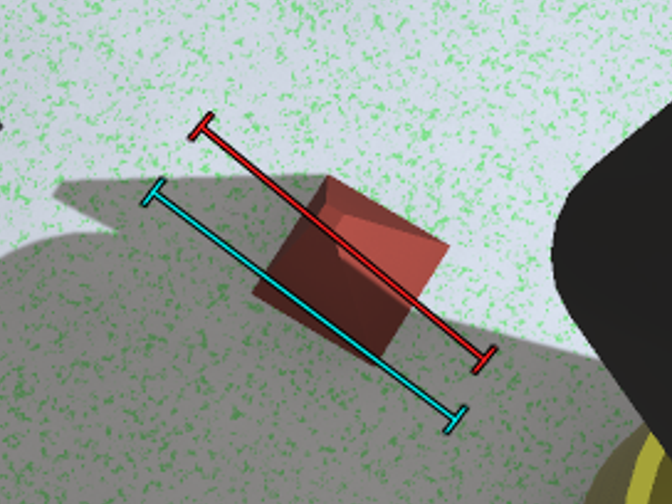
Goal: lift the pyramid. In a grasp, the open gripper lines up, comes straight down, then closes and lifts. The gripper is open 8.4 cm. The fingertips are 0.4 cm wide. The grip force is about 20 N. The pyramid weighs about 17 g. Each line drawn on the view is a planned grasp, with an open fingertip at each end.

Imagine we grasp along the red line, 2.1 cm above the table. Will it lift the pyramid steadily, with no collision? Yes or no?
Yes
